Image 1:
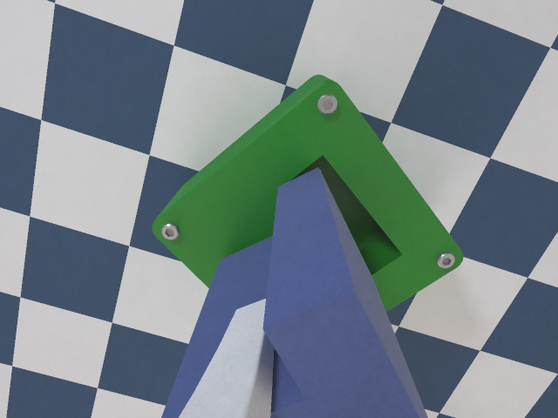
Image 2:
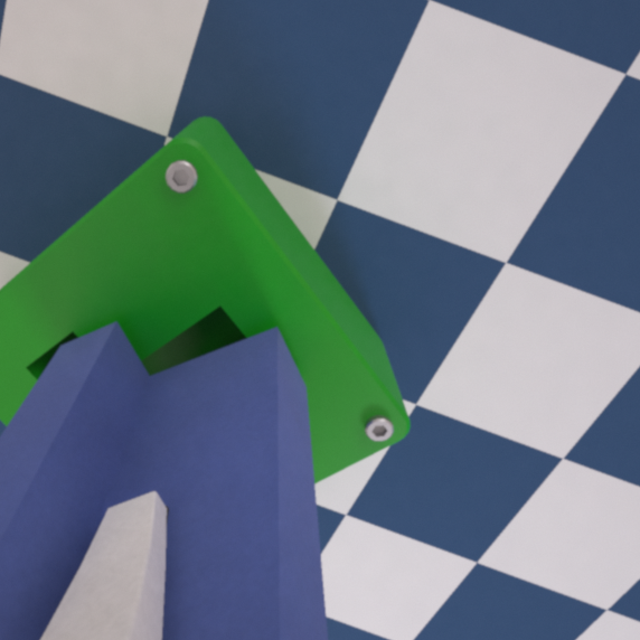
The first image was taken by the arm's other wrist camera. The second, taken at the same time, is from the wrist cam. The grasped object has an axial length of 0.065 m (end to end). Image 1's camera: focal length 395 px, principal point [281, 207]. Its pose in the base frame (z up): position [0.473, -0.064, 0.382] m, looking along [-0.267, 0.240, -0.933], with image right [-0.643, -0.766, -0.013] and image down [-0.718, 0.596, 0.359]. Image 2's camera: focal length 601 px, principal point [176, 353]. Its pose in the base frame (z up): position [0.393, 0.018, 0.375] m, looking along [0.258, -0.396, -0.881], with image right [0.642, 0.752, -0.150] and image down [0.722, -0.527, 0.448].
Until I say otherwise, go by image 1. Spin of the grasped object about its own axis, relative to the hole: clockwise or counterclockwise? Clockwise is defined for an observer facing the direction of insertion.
Clockwise
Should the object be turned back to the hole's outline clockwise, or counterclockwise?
counterclockwise
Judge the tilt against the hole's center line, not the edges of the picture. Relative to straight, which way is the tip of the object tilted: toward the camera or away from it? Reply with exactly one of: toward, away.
away
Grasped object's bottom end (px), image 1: [287, 252]
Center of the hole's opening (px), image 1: [310, 246]
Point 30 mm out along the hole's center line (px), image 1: [317, 304]
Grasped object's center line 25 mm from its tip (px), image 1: [286, 297]
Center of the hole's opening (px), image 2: [163, 389]
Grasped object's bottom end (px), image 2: [196, 392]
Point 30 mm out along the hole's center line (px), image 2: [130, 487]
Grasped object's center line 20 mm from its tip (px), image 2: [183, 457]
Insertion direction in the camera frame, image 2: [0.15, -0.45, 0.88]
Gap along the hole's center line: 2.1 mm
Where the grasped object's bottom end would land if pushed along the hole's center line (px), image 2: [198, 387]
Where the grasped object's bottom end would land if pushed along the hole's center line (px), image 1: [287, 249]
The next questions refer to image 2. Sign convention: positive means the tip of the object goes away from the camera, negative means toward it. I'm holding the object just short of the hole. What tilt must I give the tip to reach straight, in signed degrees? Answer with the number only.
1.6
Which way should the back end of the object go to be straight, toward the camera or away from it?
Toward the camera, by 1.6°.
